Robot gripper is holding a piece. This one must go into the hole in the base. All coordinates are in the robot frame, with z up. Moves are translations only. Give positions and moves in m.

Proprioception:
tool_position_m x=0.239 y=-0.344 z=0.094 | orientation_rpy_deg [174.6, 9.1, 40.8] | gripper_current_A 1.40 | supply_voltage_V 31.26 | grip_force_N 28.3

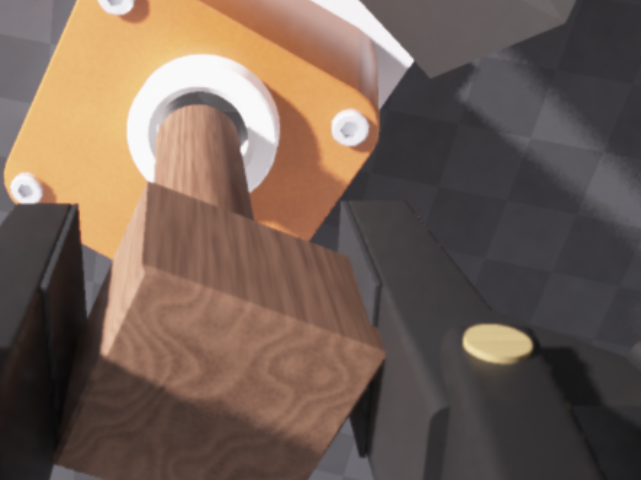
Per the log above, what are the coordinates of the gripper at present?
x=0.239 y=-0.344 z=0.094
